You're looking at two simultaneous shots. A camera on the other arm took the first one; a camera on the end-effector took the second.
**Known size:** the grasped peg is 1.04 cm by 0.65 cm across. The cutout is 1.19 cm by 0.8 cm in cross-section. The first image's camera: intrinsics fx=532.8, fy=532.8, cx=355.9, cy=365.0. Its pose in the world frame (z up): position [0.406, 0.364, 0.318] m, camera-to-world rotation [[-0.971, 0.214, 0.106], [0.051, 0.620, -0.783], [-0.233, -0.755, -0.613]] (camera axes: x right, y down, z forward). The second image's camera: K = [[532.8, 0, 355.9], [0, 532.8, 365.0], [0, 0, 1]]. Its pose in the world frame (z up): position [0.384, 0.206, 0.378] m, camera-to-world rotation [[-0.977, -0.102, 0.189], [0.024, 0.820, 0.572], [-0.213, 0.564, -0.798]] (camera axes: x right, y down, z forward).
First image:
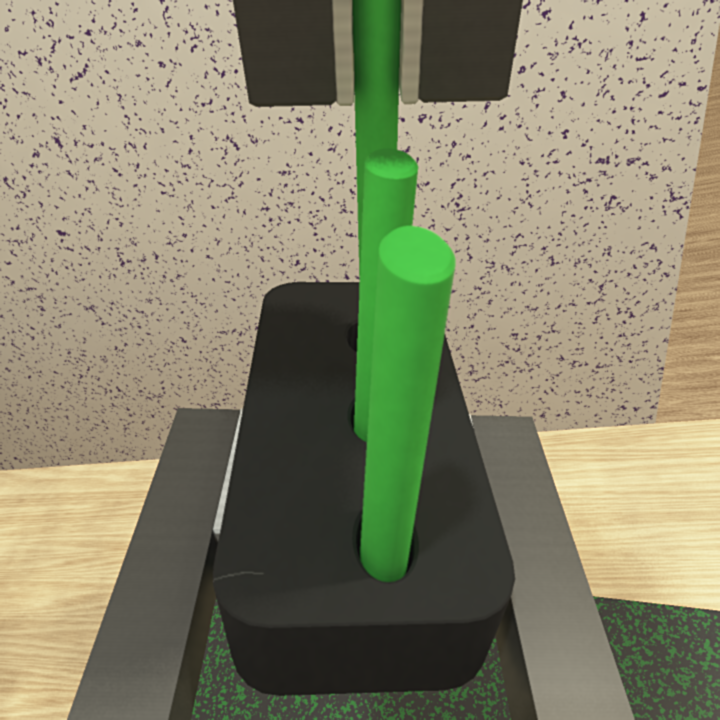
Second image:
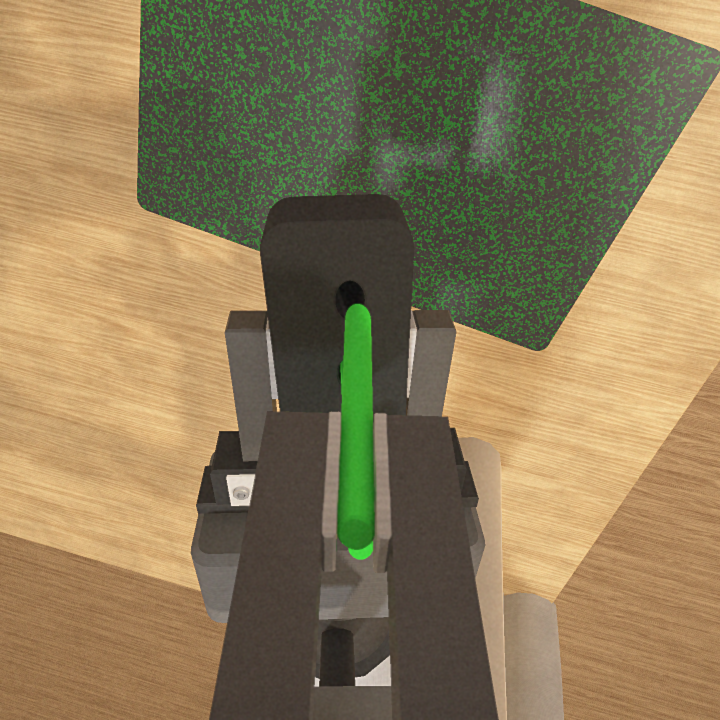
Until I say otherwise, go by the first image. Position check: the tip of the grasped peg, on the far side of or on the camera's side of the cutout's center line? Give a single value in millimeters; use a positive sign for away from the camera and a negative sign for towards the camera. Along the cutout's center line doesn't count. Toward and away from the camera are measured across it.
-0.1
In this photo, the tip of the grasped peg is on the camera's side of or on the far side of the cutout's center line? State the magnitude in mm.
0.1 mm to the camera's side
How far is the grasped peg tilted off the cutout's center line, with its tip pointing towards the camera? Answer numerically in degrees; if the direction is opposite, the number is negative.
-6.3
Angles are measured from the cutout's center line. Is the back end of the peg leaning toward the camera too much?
Yes
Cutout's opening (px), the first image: (366, 335)
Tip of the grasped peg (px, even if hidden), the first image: (376, 296)
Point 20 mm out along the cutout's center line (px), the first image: (370, 245)
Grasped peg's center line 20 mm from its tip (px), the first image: (376, 200)
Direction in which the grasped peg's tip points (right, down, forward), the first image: [0.03, 0.71, 0.70]
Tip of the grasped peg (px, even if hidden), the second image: (358, 319)
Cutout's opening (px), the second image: (350, 301)
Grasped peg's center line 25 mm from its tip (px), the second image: (357, 387)
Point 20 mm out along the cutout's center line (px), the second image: (353, 341)
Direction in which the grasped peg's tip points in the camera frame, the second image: [0.01, -0.65, 0.76]
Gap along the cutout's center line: 9.5 mm
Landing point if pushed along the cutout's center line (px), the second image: (356, 302)
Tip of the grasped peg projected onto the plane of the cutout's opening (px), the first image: (374, 336)
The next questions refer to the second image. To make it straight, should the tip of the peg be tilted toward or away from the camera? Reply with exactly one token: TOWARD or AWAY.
AWAY
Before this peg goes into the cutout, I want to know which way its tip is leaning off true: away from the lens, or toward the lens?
Toward the lens
